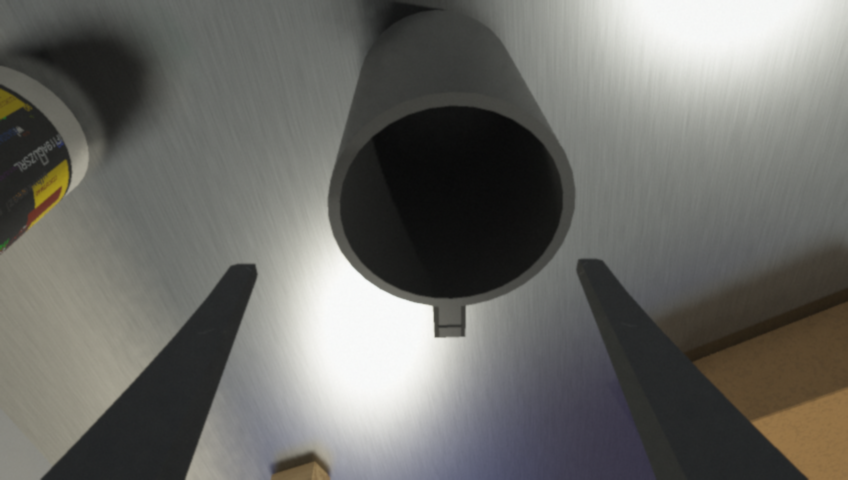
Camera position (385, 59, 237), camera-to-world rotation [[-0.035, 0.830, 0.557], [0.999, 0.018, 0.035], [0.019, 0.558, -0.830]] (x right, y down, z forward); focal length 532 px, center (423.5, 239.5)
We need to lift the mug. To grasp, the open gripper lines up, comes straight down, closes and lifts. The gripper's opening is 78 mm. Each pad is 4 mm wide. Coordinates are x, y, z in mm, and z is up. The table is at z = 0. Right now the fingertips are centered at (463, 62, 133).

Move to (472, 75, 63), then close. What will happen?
It's held firmly, and lifts cleanly.

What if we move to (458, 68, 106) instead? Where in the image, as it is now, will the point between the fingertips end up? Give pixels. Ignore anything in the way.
(438, 193)
